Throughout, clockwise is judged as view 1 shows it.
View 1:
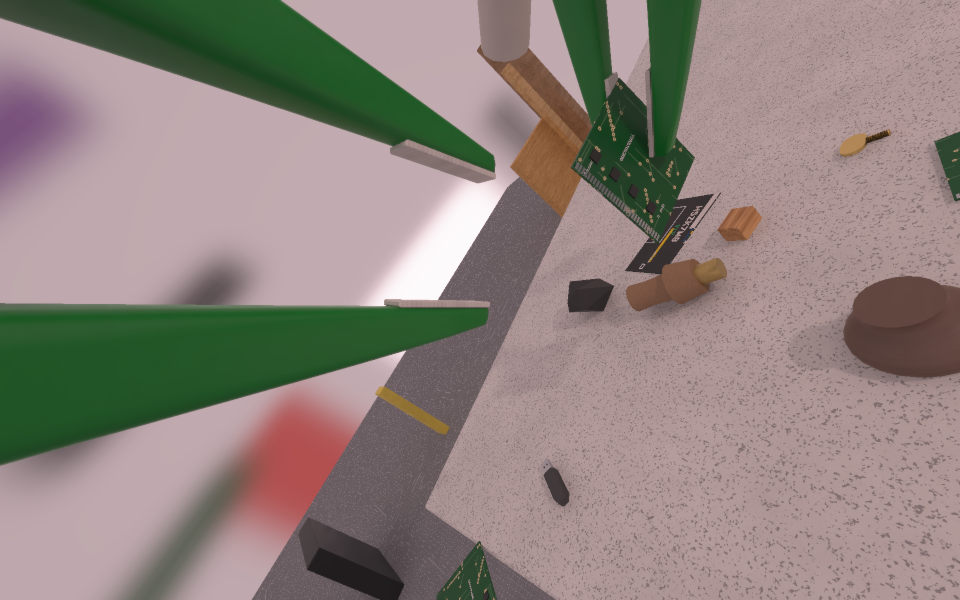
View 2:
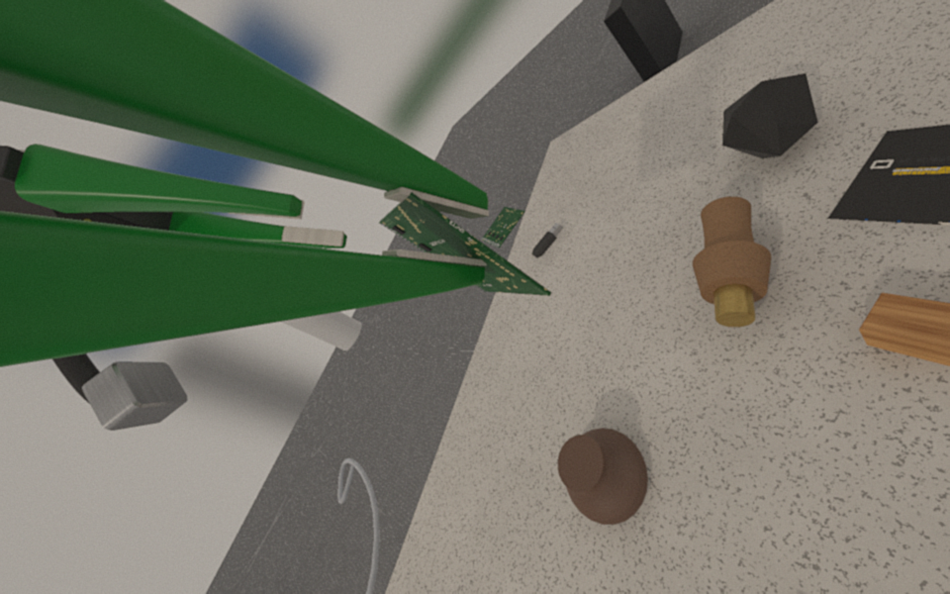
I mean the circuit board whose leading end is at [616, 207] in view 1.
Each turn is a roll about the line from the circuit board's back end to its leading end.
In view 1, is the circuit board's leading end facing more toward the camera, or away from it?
toward

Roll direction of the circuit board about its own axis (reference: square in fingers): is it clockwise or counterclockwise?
counterclockwise

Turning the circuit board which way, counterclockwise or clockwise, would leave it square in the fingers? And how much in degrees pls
clockwise, 28°
